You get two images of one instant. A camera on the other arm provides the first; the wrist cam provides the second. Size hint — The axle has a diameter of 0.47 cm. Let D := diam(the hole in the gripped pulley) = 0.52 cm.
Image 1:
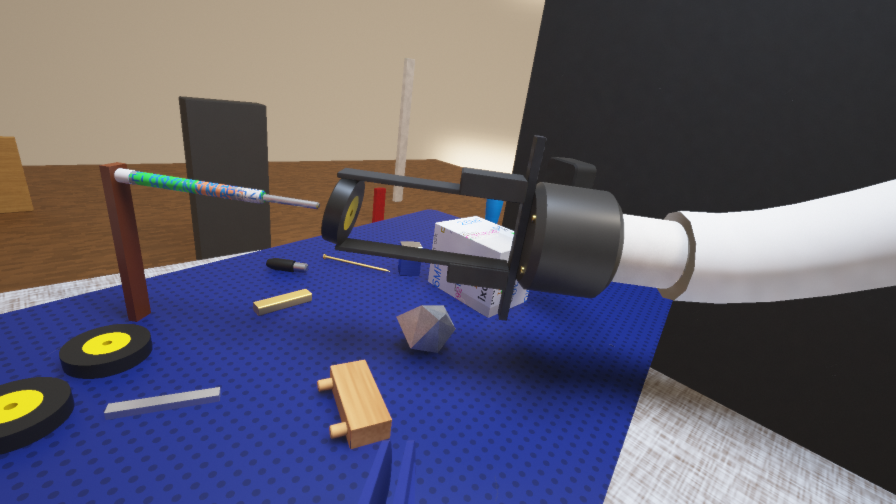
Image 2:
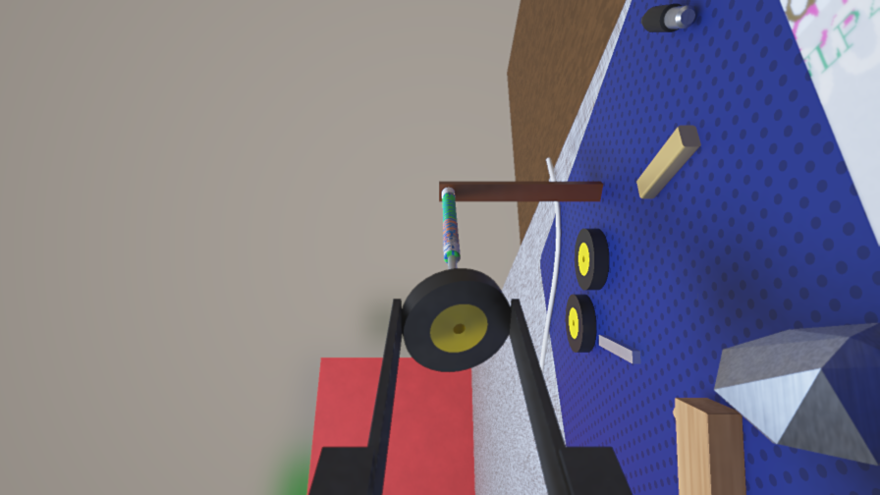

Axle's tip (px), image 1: (319,206)
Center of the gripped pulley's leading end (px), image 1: (336,207)
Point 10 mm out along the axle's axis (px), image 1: (333,208)
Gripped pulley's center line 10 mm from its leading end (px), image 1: (350,212)
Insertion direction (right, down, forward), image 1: [-0.99, -0.15, 0.03]
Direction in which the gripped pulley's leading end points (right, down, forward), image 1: [-0.94, -0.35, -0.04]
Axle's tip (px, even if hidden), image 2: (454,298)
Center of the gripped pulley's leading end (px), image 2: (452,313)
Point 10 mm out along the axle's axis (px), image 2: (455,310)
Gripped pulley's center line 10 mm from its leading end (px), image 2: (458,327)
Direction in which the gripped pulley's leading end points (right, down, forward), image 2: [-0.21, -0.45, 0.87]
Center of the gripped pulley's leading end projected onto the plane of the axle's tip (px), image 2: (452,298)
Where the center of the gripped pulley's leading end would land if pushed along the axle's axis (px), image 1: (318,204)
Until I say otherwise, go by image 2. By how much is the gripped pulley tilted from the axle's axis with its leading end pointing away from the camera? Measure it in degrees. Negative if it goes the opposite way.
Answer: -1.3
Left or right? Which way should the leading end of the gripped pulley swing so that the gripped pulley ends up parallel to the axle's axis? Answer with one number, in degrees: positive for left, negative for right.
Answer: -12.0
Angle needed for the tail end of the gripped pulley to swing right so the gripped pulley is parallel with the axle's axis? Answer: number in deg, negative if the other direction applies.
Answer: -12.0
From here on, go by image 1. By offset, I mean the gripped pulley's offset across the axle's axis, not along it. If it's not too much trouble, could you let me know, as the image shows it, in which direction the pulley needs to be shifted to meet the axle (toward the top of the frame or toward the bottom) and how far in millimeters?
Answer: Toward the bottom of the frame, 0.9 mm
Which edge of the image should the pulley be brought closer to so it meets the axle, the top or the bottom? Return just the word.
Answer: bottom
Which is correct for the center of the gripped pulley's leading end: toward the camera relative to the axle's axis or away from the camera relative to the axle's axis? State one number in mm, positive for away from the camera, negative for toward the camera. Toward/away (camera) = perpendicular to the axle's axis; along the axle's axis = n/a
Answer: -0.6
